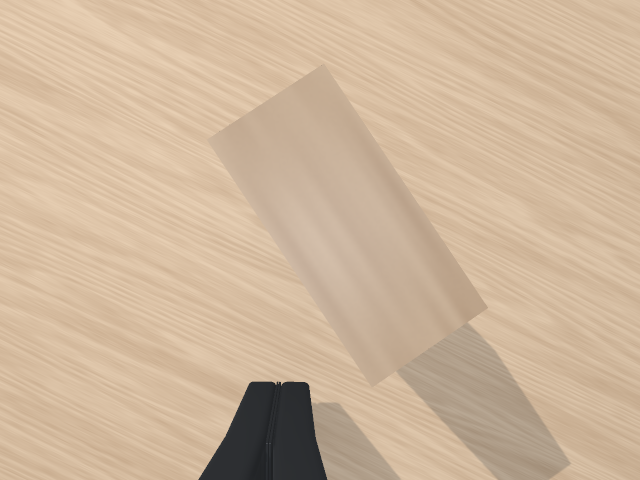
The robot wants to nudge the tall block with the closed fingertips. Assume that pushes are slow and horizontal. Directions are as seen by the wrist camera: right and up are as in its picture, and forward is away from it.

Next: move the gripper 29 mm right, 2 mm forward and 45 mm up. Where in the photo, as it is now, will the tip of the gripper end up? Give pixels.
(362, 281)

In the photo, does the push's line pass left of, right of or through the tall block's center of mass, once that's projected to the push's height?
Right of it

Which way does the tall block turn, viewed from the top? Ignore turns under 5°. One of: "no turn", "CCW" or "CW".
CCW

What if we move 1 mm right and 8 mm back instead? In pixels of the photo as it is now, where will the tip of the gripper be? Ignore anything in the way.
(280, 423)

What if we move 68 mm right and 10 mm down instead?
(478, 442)

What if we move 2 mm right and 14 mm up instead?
(285, 371)
